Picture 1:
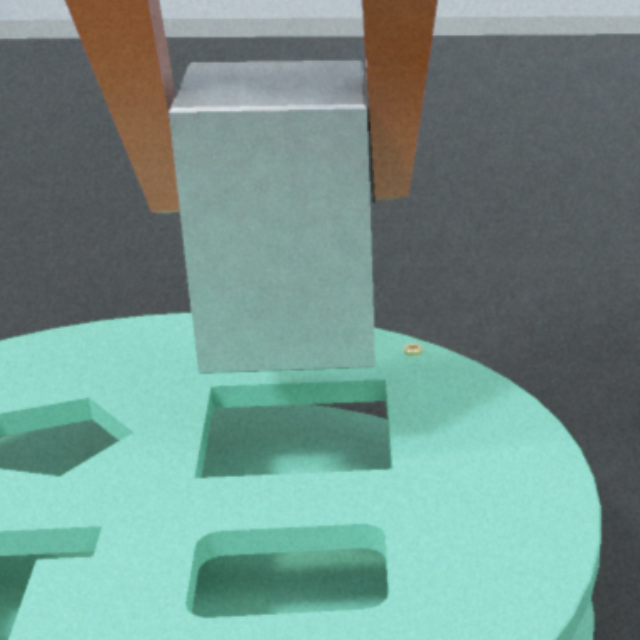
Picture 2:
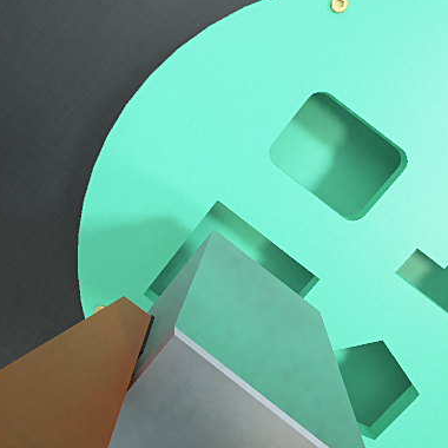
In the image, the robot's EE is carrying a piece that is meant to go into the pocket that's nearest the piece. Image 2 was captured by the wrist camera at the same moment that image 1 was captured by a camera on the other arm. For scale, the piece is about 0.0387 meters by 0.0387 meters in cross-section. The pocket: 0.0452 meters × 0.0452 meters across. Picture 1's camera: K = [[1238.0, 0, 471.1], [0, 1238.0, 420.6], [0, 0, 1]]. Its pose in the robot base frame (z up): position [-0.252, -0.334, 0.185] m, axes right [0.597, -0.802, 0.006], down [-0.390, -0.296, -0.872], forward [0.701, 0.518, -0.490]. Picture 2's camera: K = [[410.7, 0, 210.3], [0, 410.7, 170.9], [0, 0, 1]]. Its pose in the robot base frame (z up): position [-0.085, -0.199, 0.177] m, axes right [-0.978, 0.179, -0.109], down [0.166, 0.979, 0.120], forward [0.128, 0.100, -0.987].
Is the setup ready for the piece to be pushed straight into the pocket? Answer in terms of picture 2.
Yes. It's lined up and straight, so slide it straight in.
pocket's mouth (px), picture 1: (296, 425)
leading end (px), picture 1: (290, 334)
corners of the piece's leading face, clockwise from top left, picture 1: (215, 304), (368, 299), (372, 367), (201, 373)
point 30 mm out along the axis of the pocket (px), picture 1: (288, 313)
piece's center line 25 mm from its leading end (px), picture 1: (283, 233)
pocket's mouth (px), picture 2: (229, 287)
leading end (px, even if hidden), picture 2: (226, 317)
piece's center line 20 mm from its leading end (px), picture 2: (220, 355)
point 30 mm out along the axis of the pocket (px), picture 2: (222, 328)
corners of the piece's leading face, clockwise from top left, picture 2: (214, 231), (316, 310), (237, 400), (140, 324)
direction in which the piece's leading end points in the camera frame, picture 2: [0.11, -0.12, 0.99]
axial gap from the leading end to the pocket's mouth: 25.1 mm
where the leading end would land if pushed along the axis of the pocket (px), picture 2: (231, 284)
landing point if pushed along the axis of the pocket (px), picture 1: (296, 427)
